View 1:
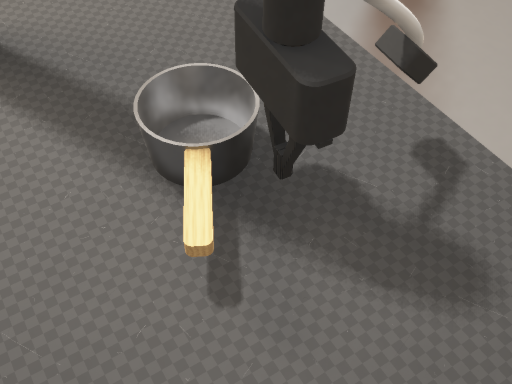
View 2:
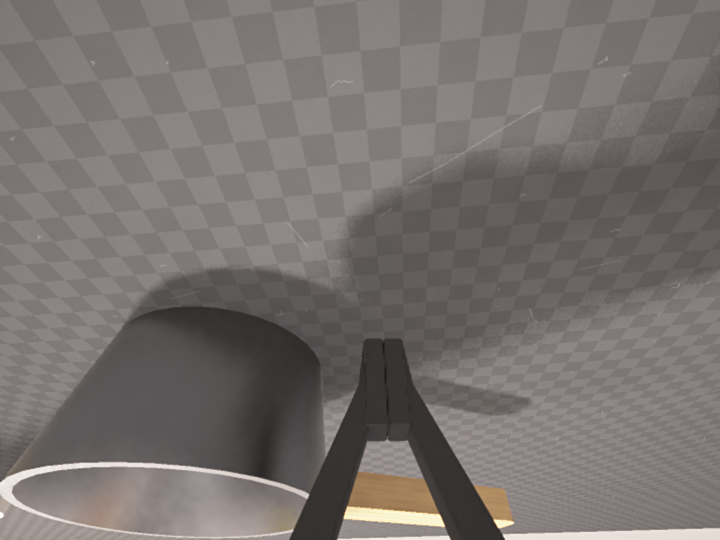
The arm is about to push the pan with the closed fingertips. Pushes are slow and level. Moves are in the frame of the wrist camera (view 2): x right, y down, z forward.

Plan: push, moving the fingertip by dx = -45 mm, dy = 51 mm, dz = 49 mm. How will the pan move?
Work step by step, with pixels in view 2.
The push goes from [382, 348] to [289, 425].
In view 2, it goes mostly left.
The center of mass is at [224, 419]. Projected to the push's height, it's at [227, 409].
The push's line passes below the center of mass.
Pushing left, below the center of mass, turns it clockwise.
Answer: It slides, and turns clockwise by about 35° (seen from above).

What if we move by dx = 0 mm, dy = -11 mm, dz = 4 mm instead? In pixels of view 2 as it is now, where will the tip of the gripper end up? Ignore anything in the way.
[381, 318]

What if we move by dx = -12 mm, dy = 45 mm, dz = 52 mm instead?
[353, 410]

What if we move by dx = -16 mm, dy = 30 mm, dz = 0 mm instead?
[340, 426]

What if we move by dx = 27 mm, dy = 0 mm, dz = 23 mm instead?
[440, 336]

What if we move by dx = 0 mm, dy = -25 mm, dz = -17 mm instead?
[385, 282]
